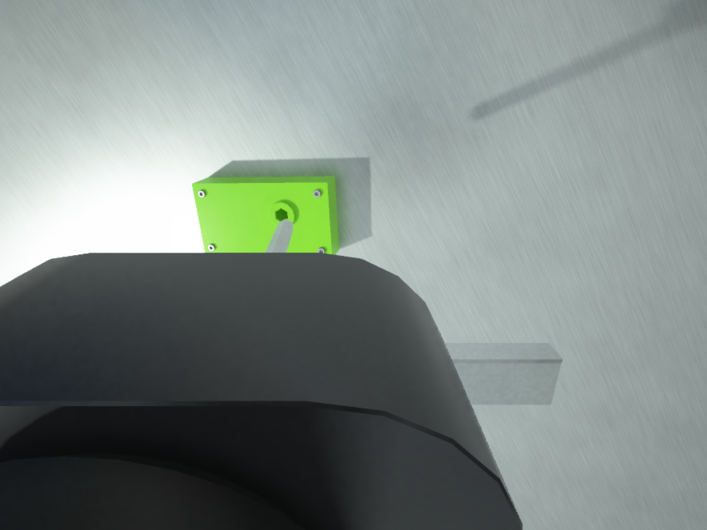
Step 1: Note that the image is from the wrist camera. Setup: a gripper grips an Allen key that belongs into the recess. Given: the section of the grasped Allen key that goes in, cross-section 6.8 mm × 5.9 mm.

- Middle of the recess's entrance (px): (281, 215)
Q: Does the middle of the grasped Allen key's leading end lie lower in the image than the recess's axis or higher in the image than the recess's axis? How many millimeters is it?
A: Higher, 9.4 mm
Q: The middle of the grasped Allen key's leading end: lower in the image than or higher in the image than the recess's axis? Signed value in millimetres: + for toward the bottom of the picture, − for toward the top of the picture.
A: -9.4
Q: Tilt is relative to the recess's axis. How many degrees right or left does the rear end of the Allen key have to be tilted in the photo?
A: 13° left.
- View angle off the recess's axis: 27°
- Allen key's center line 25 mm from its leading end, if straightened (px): (261, 248)
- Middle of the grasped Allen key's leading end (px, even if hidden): (286, 226)
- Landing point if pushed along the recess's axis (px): (314, 199)
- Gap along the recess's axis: 42.8 mm
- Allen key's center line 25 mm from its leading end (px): (277, 248)
